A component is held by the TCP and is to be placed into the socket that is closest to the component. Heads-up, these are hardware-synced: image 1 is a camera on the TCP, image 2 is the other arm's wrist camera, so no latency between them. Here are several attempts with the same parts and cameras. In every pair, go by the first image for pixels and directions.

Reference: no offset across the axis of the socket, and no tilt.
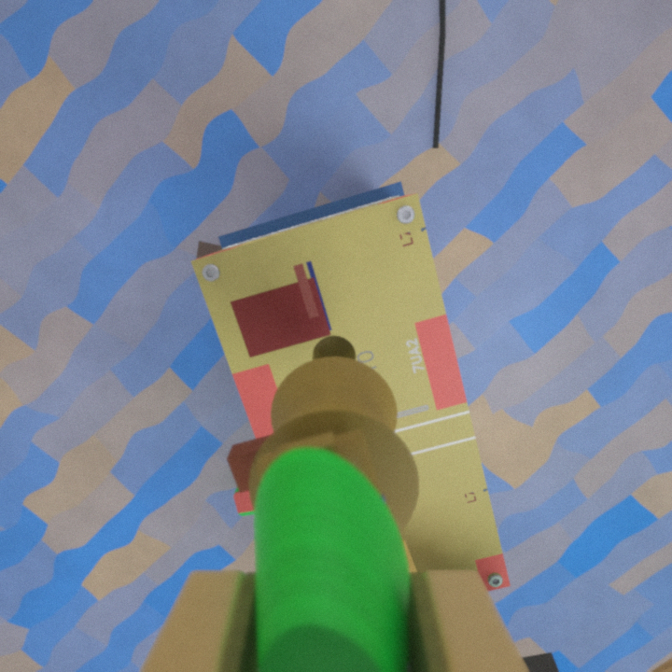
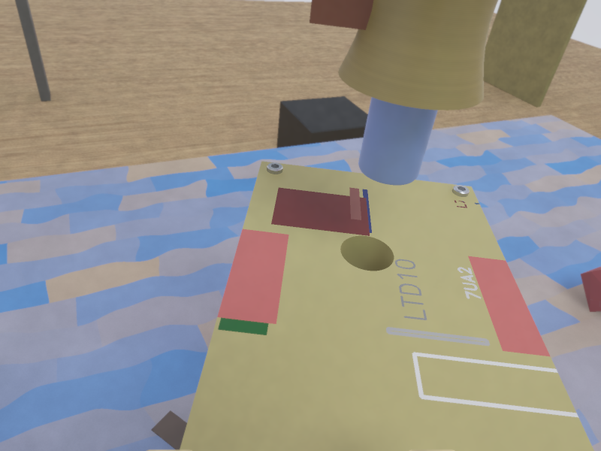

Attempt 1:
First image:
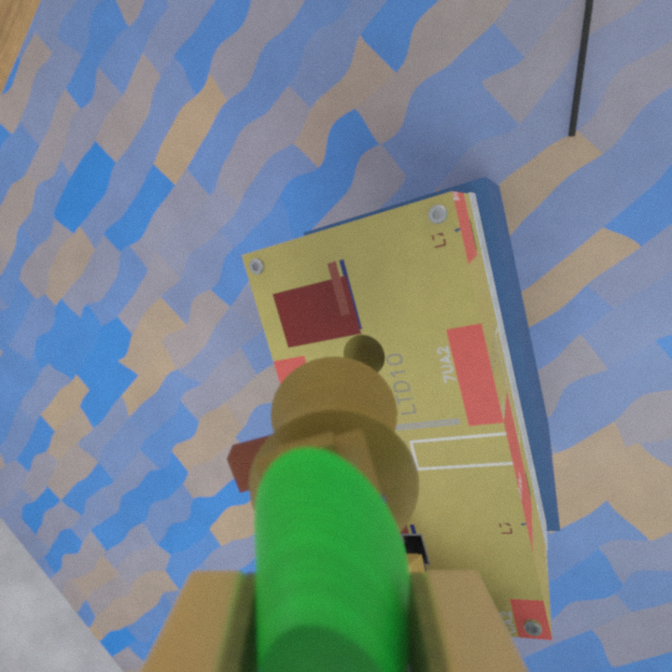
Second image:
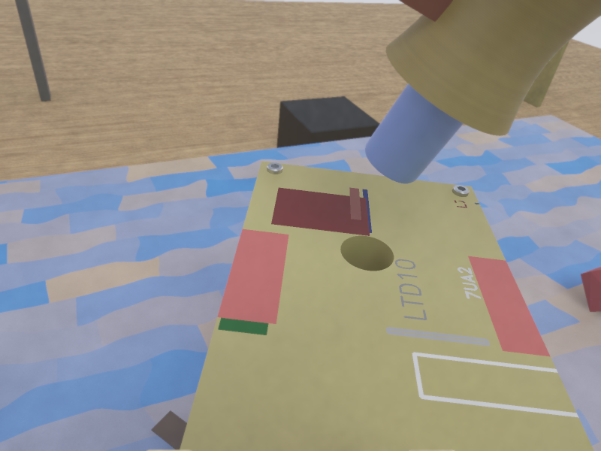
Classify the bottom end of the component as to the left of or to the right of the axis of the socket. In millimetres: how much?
0 mm
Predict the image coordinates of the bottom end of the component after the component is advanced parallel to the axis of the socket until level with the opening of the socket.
(364,355)
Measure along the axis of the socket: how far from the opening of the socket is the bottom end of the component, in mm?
29 mm
